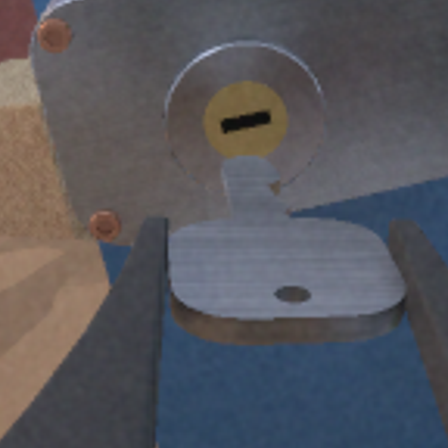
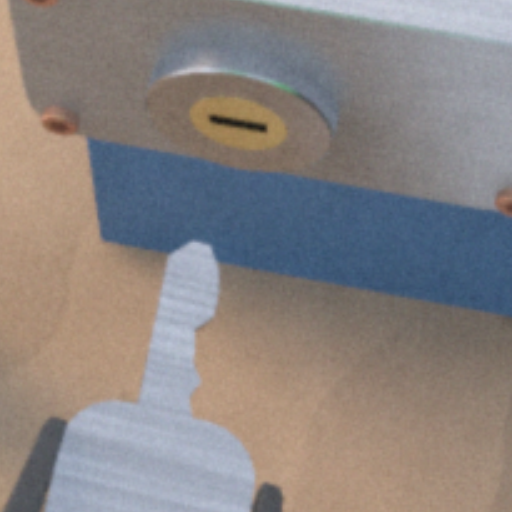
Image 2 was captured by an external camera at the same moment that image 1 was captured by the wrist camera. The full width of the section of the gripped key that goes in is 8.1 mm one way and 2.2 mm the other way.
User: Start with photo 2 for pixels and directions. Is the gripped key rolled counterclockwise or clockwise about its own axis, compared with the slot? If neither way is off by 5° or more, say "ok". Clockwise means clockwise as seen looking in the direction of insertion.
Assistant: clockwise

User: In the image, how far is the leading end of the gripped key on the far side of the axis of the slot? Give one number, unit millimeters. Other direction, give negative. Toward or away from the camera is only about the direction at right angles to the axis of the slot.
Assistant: -1

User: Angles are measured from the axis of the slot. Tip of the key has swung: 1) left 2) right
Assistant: 1

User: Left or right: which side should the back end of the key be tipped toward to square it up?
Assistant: Left
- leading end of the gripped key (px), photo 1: x=247, y=161
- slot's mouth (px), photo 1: x=245, y=121
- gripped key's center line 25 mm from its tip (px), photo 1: x=268, y=229
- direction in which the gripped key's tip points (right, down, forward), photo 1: [-0.04, -0.23, 0.97]
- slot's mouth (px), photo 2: x=238, y=123
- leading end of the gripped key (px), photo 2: x=199, y=246
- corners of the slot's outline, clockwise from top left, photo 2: x=209, y=113, x=267, y=124, x=267, y=133, x=209, y=122
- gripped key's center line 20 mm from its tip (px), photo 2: x=173, y=379
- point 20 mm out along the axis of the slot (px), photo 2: x=207, y=247
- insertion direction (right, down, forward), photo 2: [0.20, -0.83, 0.52]
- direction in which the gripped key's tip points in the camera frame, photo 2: [0.16, -0.84, 0.52]
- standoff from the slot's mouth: 21 mm
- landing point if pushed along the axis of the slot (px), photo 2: x=231, y=119
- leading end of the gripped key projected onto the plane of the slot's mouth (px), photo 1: x=239, y=118
